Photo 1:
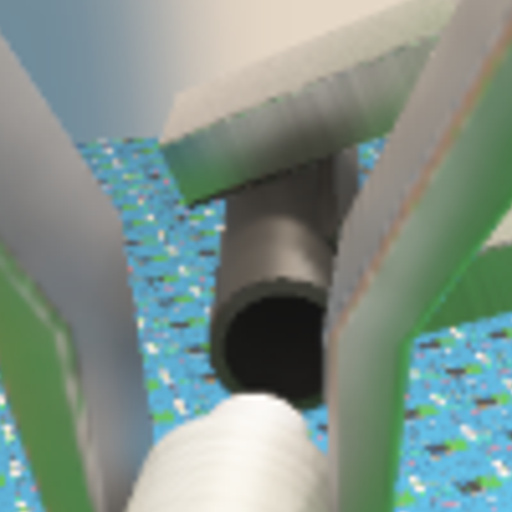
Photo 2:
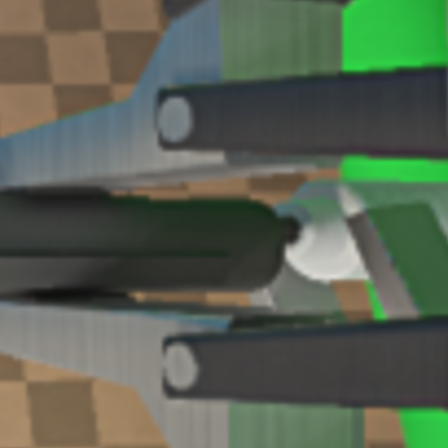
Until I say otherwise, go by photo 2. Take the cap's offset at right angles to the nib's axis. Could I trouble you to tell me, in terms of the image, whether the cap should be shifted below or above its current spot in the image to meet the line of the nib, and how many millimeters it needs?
Above, 2 mm

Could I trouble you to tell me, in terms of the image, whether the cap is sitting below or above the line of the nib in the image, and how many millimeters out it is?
Below, 2 mm

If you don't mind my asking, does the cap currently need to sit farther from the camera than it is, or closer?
farther

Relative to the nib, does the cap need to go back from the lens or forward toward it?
Back from the lens, 2 mm.

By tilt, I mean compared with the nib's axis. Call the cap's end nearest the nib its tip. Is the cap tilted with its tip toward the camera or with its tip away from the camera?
It's tilted 7° with its tip toward the camera.

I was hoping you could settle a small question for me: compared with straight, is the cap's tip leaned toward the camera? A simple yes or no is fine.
Yes
